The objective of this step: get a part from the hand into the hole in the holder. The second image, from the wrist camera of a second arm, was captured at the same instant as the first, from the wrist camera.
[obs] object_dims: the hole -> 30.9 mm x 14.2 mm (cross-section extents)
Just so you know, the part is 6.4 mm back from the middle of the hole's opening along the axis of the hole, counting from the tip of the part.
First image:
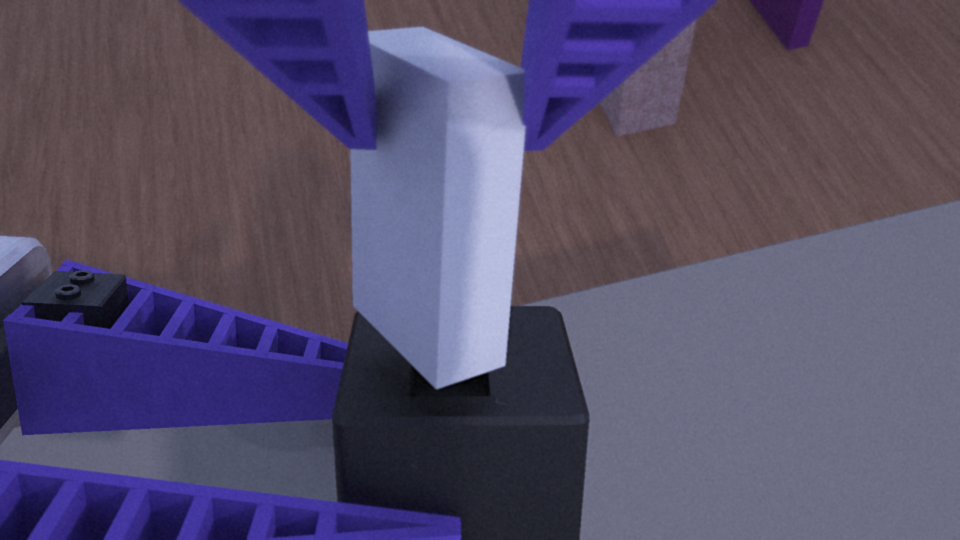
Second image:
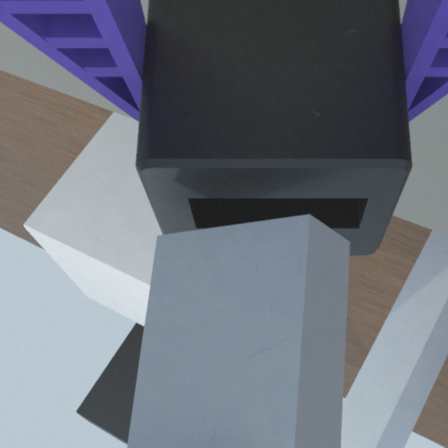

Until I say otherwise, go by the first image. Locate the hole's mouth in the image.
x=449, y=352

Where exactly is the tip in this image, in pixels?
x=425, y=334

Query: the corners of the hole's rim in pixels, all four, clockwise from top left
x=414, y=316, x=483, y=316, x=490, y=396, x=408, y=396

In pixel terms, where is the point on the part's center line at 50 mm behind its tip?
x=434, y=58

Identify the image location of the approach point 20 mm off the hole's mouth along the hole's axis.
x=449, y=255

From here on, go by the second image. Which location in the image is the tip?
x=251, y=238

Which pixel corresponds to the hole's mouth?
x=277, y=214

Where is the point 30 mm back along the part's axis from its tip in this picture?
x=234, y=419

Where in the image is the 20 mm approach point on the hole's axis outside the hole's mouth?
x=278, y=322

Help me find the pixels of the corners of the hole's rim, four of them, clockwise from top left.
x=187, y=198, x=368, y=198, x=359, y=228, x=196, y=228

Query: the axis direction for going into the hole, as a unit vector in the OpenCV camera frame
[0.00, -0.93, 0.37]

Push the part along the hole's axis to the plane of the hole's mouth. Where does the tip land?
x=251, y=204

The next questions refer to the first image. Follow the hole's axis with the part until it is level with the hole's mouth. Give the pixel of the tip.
x=425, y=364

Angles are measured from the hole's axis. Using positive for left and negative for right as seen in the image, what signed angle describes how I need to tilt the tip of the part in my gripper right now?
-2°

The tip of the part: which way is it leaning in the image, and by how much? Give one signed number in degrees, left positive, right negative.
2°

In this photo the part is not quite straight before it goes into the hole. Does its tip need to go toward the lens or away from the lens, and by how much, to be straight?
Toward the lens, 5°

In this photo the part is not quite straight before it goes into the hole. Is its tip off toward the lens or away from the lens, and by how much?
Away from the lens, 5°

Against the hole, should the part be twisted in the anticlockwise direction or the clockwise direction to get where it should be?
clockwise

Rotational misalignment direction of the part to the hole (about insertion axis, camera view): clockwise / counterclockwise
counterclockwise

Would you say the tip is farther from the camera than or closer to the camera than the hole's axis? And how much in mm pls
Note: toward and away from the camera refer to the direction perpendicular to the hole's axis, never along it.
closer, 4.5 mm

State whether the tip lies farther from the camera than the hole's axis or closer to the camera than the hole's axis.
closer

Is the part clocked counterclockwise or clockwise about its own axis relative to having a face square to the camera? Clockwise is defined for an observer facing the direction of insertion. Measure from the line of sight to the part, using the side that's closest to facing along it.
counterclockwise

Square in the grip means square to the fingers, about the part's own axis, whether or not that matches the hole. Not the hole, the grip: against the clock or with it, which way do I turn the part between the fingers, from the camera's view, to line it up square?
with

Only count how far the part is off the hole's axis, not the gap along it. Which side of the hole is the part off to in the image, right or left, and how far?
Left, 4.5 mm

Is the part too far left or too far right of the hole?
left

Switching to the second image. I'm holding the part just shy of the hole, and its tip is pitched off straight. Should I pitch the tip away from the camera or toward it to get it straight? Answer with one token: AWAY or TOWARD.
AWAY
